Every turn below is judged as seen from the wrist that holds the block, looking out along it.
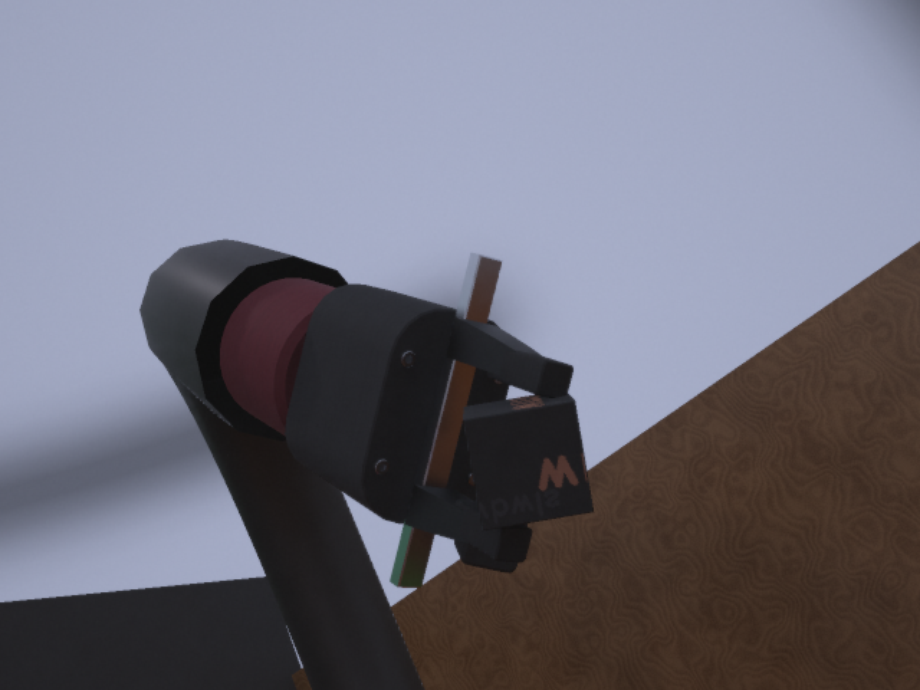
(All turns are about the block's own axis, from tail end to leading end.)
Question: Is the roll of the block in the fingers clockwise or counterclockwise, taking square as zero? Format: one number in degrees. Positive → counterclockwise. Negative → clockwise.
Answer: -24

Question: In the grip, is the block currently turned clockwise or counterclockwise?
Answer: clockwise
